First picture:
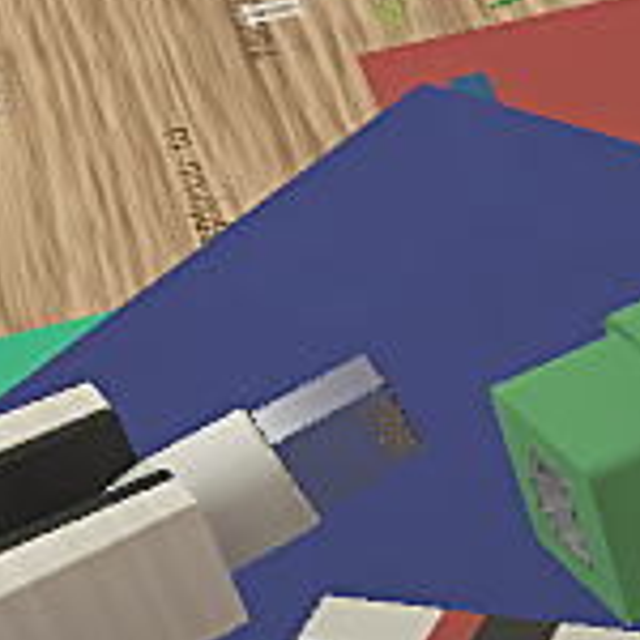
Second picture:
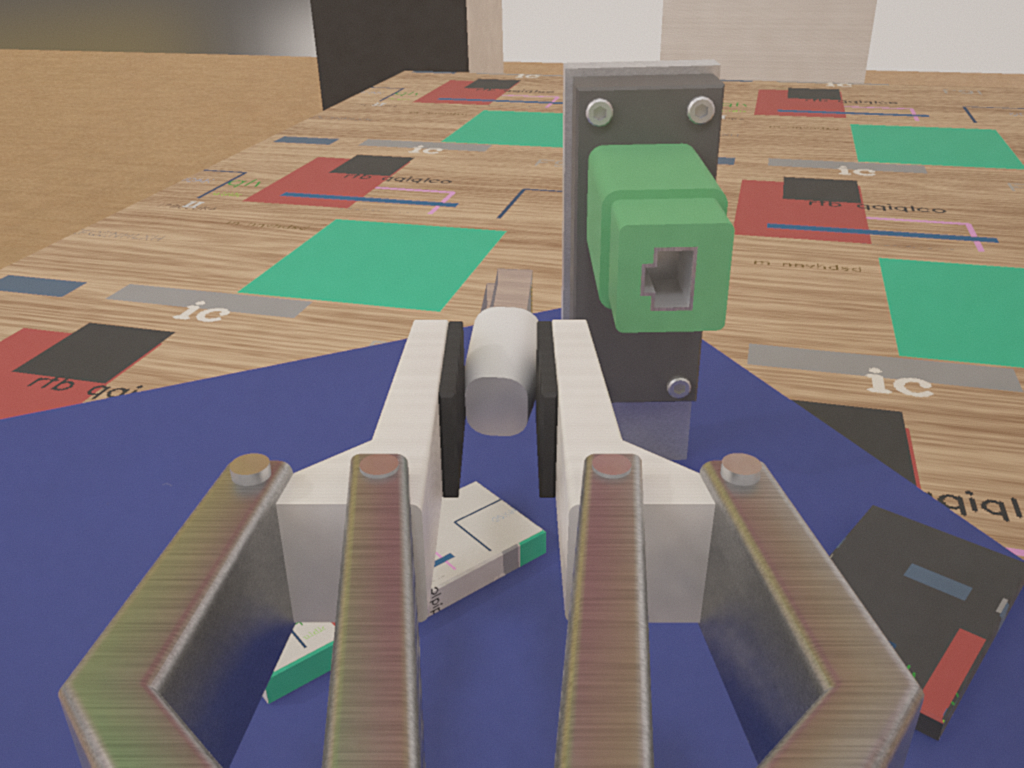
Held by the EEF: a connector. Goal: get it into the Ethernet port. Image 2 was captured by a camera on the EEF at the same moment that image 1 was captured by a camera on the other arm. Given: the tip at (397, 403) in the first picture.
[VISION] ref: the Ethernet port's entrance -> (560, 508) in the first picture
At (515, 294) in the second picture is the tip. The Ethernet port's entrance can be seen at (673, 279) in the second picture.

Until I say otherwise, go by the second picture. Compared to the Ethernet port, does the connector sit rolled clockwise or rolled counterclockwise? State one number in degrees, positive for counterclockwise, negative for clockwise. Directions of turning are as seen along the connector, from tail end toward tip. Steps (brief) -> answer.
Across its tip, its midline runs from (492, 293) to (538, 295)
Matched to the Ethernet port, that would run from (492, 293) to (538, 294)
So it's rolled about 1° clockwise
So: -1

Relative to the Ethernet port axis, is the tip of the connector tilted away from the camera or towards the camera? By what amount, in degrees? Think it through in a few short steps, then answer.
Tip at (515, 294)
30 mm back along its center line: (499, 391)
If it were straight, that would be at (516, 365)
The difference has a component of 23.4 px away from the camera
At about 5.34 px/mm, that's 23.4 / 5.34 = 4.4 mm
Its tail end leans asin(4.4 / 30) = 8° that way, so its tip points towards the camera
So: 8° towards

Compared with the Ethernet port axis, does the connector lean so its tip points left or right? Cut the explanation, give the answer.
right
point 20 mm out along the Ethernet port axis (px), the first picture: (400, 584)
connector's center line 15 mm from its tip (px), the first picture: (282, 465)
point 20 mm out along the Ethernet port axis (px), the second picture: (691, 322)
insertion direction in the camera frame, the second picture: [0.01, -0.48, 0.88]
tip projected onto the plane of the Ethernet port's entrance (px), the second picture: (515, 285)
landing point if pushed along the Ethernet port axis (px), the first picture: (430, 388)
